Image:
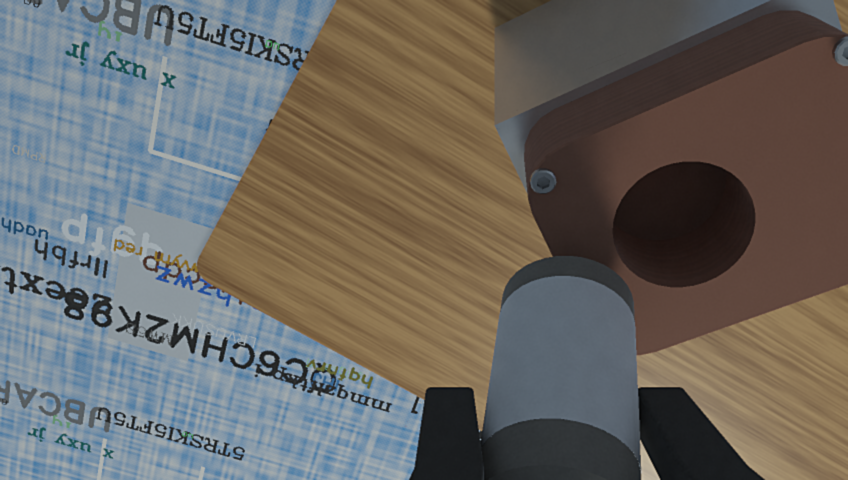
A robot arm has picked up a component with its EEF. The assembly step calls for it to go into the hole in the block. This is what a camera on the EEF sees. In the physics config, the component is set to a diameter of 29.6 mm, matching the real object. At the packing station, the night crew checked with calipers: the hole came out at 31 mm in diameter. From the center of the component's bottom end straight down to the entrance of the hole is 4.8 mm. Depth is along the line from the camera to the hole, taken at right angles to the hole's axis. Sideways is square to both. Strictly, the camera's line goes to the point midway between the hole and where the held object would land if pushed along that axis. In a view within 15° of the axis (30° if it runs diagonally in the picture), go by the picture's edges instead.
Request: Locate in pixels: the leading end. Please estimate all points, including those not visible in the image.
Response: (567, 300)
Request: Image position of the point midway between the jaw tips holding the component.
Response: (554, 408)
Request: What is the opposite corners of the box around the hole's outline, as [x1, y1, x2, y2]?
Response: [612, 161, 755, 287]
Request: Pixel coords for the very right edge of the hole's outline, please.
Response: (754, 205)
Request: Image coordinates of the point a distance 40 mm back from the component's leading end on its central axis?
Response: (559, 440)
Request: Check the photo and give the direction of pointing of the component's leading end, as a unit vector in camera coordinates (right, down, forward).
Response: [0.17, -0.61, 0.77]
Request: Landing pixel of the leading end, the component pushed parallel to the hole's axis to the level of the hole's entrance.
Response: (565, 290)
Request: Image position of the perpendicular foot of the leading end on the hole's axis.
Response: (687, 235)
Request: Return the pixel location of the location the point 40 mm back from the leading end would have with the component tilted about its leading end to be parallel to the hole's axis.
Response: (584, 409)
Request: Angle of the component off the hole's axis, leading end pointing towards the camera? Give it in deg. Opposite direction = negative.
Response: 9.4
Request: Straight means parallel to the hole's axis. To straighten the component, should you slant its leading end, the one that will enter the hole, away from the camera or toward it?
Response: away
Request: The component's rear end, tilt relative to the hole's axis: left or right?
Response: Left
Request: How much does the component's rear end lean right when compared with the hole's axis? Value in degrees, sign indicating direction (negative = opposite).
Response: -9.7
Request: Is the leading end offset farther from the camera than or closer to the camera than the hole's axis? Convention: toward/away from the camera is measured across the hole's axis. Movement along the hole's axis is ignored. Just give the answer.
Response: Farther
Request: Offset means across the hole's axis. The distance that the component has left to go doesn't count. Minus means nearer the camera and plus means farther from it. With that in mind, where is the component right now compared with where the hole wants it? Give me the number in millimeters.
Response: +7.2 mm
